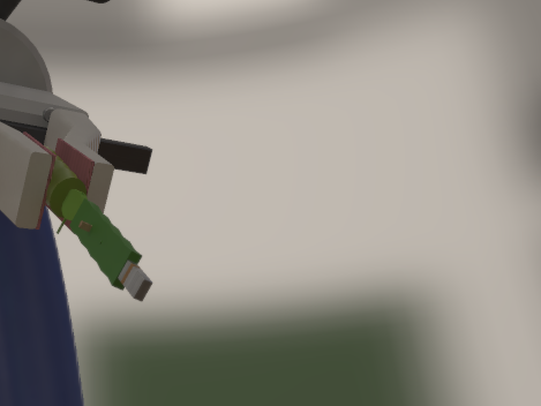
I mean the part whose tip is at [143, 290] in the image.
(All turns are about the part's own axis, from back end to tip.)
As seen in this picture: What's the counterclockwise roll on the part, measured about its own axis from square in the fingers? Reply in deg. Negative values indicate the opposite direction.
-15.5

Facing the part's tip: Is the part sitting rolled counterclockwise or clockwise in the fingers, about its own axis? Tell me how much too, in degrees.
15.5° clockwise

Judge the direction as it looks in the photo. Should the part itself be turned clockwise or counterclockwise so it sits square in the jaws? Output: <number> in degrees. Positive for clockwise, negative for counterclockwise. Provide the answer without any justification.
-15.5

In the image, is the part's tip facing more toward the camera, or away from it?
toward

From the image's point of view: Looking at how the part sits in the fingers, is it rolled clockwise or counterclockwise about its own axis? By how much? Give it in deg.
15.5° clockwise
